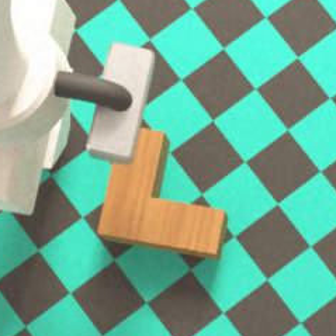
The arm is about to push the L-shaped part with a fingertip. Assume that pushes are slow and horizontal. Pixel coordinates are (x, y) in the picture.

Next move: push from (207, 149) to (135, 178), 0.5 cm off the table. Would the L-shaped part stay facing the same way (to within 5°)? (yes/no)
no
